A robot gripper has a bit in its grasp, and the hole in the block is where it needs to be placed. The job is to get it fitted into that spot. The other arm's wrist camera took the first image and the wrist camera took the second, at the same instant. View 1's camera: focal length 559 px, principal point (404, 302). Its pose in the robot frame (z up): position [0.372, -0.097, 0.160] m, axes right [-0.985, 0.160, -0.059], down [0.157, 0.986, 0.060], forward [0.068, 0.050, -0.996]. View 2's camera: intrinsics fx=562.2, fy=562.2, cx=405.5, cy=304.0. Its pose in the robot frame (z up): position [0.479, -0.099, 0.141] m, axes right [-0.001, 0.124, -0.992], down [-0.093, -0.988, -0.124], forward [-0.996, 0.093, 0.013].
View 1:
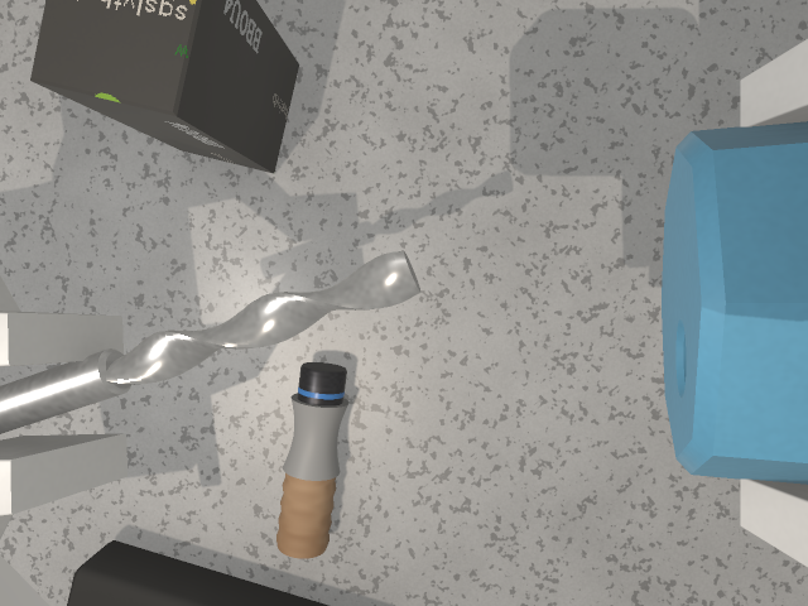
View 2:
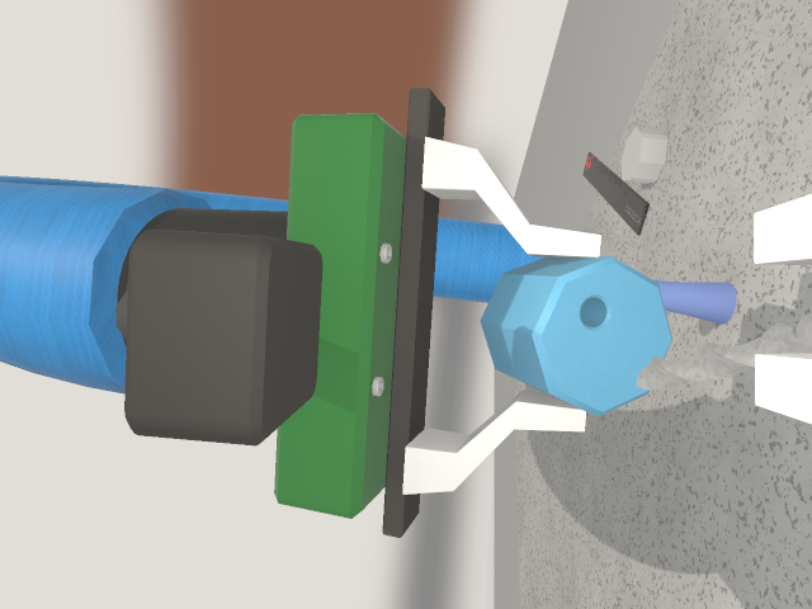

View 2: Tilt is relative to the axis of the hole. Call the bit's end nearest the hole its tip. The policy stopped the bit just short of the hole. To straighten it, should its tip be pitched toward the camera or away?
Its tip should be pitched toward the camera.

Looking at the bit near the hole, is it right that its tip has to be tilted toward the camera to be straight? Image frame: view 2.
Yes

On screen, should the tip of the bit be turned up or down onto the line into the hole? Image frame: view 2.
up

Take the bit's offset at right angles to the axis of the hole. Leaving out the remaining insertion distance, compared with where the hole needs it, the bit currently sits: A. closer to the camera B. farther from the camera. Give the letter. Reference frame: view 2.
A

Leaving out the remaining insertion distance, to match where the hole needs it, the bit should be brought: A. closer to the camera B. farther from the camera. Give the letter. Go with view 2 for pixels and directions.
B

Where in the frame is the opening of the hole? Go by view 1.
(680, 358)

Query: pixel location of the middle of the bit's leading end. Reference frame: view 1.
(412, 271)

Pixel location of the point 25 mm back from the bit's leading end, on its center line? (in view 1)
(215, 337)

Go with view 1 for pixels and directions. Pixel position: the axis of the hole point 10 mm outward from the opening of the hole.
(582, 355)

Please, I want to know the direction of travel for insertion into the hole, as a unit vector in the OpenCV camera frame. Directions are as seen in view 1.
[0.94, 0.00, -0.34]

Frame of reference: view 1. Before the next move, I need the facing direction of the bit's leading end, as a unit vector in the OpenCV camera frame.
[0.94, -0.31, -0.16]

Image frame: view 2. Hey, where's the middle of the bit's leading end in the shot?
(646, 375)

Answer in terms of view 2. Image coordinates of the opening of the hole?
(595, 312)

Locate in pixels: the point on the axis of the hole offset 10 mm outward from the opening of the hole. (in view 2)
(622, 317)

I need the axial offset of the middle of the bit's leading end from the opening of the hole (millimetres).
28.0

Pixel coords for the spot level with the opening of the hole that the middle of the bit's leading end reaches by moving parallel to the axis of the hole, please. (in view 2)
(565, 351)

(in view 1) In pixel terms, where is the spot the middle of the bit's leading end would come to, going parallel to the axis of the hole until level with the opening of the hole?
(690, 266)

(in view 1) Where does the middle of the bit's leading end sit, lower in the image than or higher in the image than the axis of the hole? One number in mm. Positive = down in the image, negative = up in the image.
-9.2

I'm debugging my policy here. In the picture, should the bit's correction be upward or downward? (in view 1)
Downward

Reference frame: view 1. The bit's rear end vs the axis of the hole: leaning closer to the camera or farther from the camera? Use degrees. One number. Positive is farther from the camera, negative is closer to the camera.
-9
